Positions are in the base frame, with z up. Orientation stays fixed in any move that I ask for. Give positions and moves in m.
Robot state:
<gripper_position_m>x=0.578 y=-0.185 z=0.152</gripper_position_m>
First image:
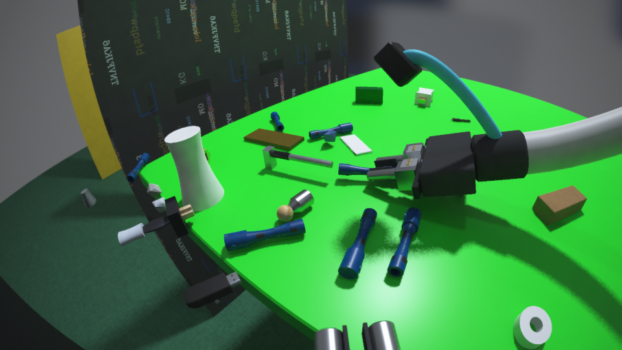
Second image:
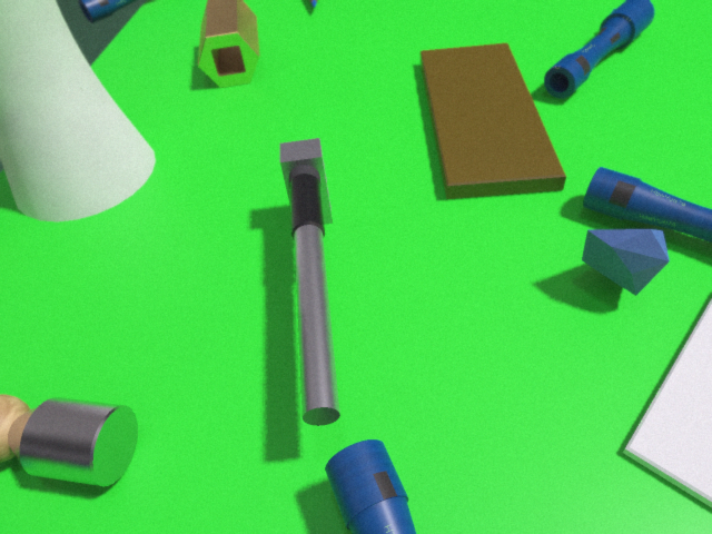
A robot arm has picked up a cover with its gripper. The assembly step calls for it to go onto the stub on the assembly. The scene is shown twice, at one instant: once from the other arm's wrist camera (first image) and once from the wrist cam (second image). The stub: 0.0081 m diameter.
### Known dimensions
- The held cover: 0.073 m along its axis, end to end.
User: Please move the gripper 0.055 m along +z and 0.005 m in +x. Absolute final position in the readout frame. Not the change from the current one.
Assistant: x=0.583 y=-0.185 z=0.207
